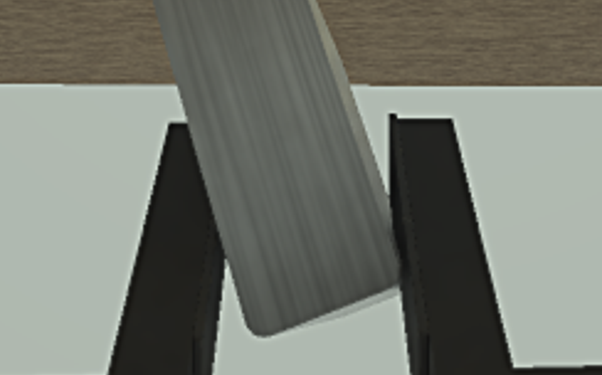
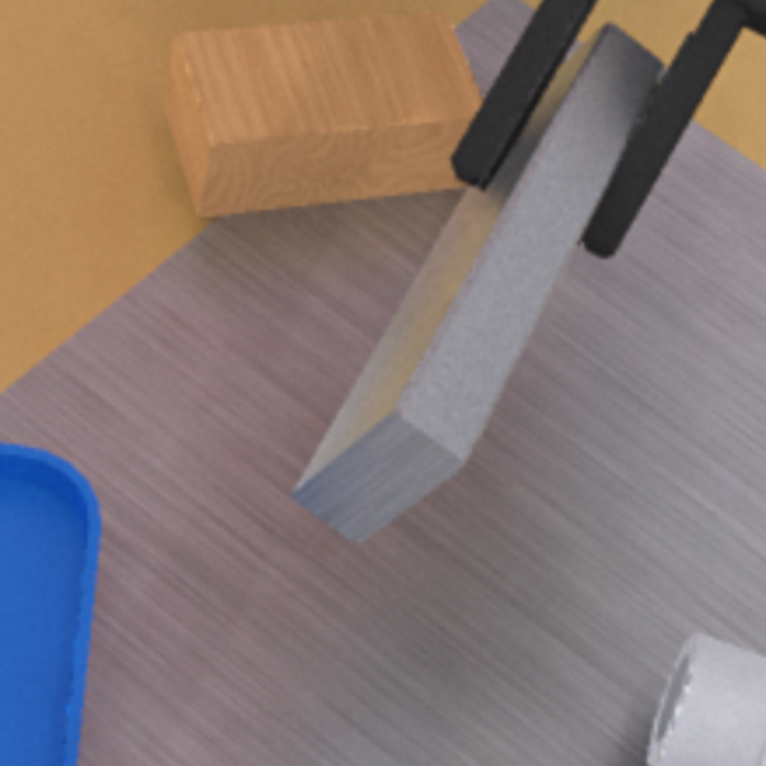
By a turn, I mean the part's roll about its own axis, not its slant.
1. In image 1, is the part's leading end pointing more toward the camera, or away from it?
Away
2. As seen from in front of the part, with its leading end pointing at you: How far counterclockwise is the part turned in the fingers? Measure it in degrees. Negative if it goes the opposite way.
-19
